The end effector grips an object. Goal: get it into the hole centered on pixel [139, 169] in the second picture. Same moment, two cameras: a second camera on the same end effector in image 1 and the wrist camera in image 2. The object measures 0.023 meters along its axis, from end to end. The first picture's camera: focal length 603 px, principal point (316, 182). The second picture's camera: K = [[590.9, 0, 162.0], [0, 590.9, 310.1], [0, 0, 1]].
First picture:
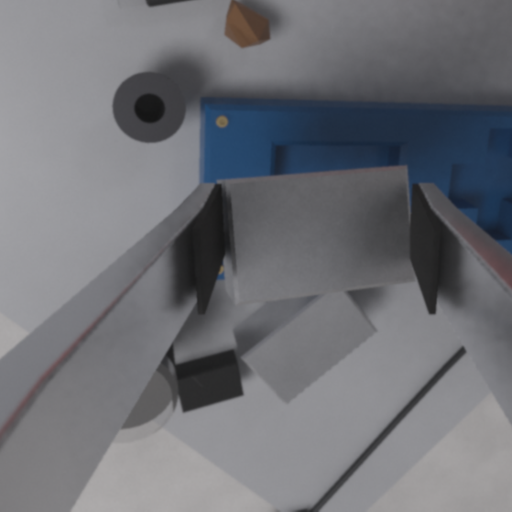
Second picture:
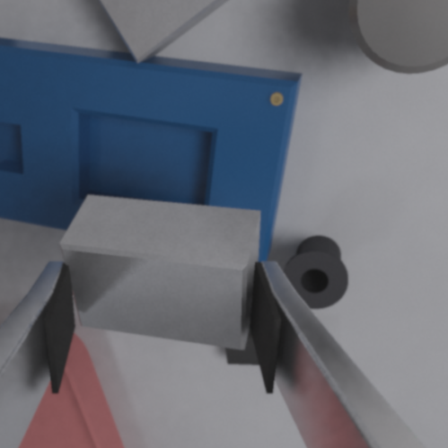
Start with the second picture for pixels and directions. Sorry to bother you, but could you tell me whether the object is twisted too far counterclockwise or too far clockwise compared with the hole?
Counterclockwise
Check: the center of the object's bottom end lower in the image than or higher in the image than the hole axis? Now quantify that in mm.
5.4 mm lower
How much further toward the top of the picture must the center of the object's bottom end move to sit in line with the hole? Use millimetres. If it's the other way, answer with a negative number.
5.4
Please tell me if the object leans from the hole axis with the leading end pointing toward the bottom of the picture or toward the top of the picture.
up
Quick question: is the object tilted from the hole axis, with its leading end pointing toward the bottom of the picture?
no
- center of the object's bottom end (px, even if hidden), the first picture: (303, 226)
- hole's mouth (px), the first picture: (338, 188)
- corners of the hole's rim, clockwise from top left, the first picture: (276, 146), (402, 147), (394, 226), (272, 231)
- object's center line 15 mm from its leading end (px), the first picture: (317, 230)
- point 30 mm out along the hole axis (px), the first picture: (367, 214)
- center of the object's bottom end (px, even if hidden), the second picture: (175, 244)
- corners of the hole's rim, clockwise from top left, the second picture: (76, 114), (211, 133), (201, 222), (76, 200)
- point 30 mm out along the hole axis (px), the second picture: (110, 196)
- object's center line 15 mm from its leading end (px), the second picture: (162, 280)
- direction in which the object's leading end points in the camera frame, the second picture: [0.26, -0.71, 0.66]
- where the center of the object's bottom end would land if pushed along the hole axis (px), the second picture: (211, 190)
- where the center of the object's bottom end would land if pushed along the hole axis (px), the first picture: (269, 180)
